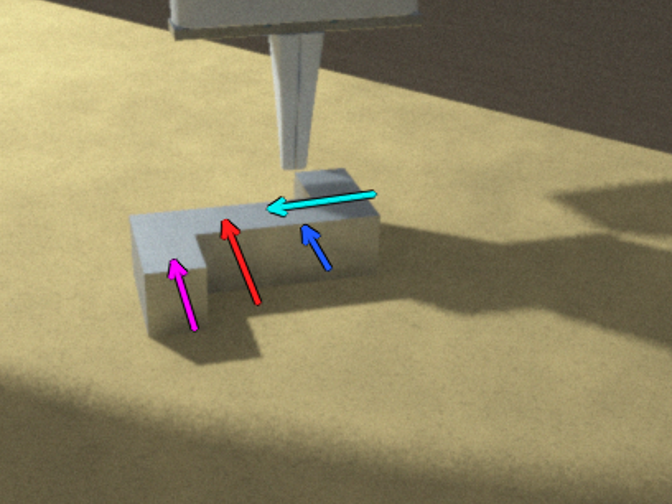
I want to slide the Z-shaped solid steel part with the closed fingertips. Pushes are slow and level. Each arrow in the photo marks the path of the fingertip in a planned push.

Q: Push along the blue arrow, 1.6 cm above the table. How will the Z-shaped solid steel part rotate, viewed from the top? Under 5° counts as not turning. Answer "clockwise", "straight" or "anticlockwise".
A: anticlockwise
